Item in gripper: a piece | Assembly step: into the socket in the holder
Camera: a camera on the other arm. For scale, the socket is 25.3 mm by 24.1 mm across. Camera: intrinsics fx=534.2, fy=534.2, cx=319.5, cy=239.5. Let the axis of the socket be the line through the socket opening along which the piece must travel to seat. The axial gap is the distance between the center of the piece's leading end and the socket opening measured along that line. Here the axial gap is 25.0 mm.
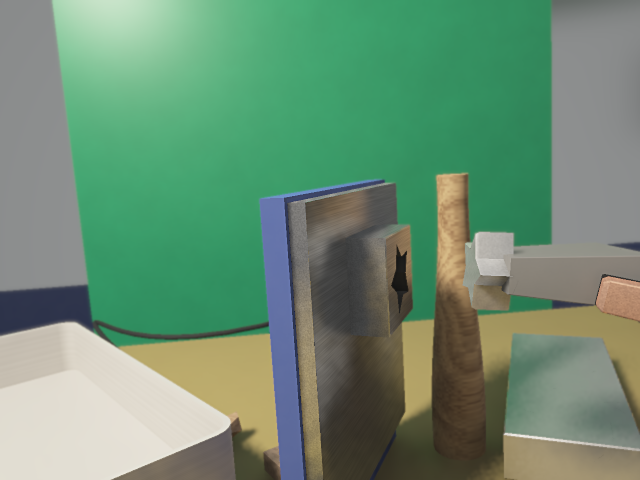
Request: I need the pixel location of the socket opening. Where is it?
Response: (400, 277)
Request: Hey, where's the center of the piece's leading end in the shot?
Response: (470, 268)
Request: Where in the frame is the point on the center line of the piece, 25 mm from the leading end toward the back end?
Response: (550, 271)
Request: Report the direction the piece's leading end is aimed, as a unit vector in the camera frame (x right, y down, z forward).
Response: [-1.00, -0.03, 0.04]
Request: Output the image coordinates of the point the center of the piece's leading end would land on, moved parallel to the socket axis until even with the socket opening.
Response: (393, 267)
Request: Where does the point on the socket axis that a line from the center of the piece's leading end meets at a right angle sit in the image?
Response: (474, 278)
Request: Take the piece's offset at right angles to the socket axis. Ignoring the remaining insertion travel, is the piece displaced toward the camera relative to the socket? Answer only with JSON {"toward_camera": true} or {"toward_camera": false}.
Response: {"toward_camera": true}
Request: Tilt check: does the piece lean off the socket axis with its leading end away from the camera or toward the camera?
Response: toward
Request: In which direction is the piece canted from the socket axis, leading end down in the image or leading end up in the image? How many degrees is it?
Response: up, 0.7 deg
